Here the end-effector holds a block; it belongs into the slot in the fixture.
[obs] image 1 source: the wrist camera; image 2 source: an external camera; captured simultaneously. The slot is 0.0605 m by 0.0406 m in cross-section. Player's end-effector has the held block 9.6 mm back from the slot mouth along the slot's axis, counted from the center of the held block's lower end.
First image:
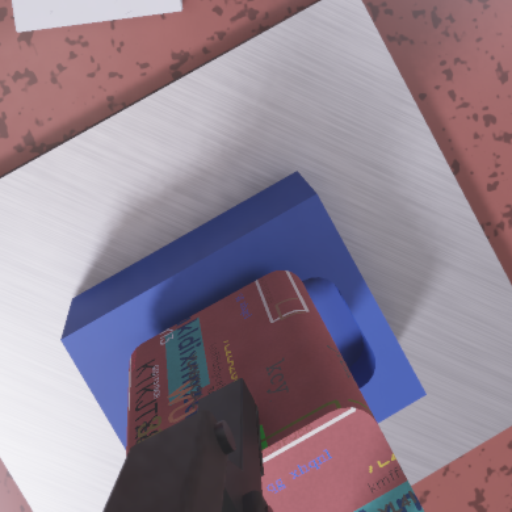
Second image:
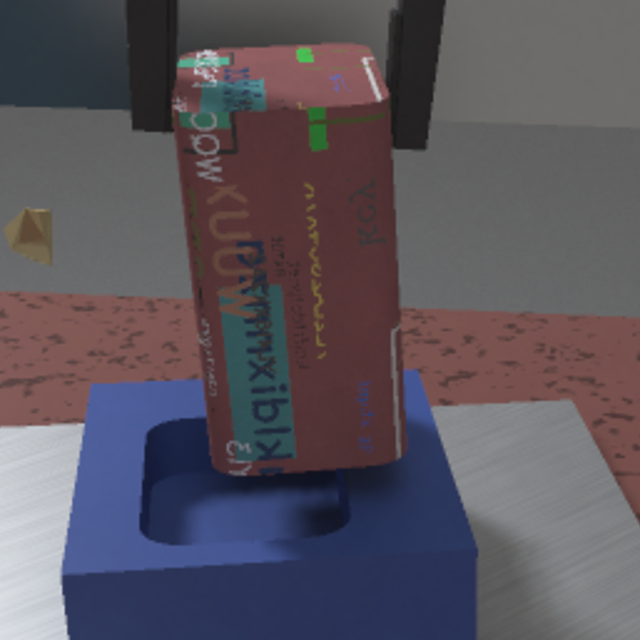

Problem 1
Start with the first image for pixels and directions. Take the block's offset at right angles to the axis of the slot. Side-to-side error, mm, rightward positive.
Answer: -10.9 mm
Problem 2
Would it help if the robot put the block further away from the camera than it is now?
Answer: Yes
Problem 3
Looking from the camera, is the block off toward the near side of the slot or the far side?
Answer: Near side
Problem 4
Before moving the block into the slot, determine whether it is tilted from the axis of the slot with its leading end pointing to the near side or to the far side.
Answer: near side
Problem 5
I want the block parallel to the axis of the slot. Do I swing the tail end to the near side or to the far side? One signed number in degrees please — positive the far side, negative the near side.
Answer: -2
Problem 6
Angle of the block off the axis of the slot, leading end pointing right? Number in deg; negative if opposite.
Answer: 0
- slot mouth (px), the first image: (274, 368)
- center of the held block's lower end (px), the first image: (235, 360)
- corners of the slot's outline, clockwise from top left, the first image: (160, 363), (326, 267), (385, 373), (221, 469)
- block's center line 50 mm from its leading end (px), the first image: (263, 475)
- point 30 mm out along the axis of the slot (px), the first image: (292, 424)
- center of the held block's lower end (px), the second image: (305, 411)
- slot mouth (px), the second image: (243, 473)
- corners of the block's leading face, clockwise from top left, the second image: (214, 367), (384, 355), (411, 462), (211, 479)
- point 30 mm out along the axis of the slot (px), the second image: (234, 335)
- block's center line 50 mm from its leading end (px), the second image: (286, 175)
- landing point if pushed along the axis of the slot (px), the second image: (307, 453)
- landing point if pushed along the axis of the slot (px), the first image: (231, 345)
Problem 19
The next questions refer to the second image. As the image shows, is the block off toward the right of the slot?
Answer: Yes
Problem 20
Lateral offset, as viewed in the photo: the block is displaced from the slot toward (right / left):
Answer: Right
